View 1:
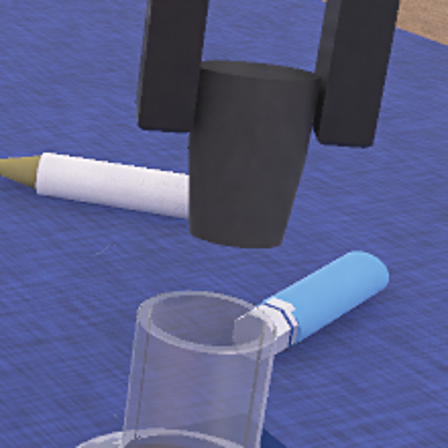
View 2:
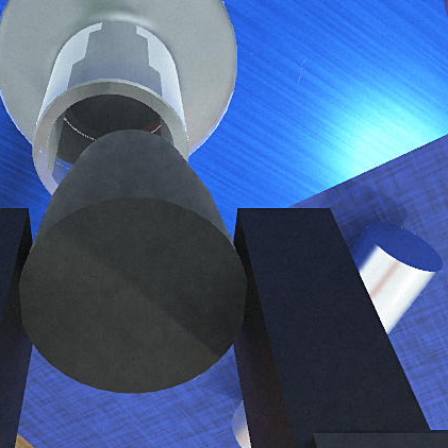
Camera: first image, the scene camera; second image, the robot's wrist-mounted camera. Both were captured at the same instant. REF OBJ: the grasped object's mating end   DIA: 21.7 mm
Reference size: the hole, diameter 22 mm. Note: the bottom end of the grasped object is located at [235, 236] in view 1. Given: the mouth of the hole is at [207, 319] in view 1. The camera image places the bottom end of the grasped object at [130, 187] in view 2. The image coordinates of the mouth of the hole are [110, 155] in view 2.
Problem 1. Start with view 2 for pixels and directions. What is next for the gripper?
Swing the grasped object's back end 8° further from the camera, pivoting on its leading end. Move the grasped object 3 mm to the left and 3 mm further from the camera. Then push it straight in.
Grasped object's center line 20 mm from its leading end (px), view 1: [249, 133]
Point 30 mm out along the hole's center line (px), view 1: [227, 174]
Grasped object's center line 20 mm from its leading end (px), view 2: [132, 250]
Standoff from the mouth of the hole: 16 mm
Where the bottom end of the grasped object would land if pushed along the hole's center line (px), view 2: [131, 138]
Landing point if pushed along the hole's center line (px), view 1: [223, 314]

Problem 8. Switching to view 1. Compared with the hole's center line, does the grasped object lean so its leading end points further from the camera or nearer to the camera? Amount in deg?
8° nearer
